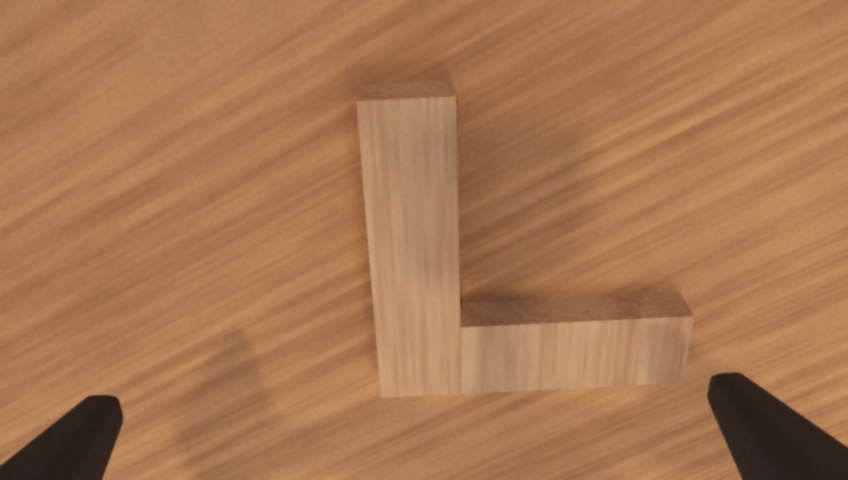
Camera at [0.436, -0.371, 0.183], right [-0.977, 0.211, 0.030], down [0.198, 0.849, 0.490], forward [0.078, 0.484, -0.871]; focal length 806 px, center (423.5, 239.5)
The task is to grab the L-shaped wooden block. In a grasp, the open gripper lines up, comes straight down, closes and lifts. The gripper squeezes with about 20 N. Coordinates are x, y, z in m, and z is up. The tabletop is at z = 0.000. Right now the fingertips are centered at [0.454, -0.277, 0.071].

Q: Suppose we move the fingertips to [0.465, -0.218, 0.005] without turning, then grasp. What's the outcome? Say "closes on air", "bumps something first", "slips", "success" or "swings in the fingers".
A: closes on air

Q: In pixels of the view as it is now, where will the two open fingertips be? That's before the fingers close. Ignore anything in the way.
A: [234, 413] and [598, 400]

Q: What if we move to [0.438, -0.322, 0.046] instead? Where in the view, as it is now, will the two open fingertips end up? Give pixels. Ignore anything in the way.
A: [150, 106] and [737, 88]
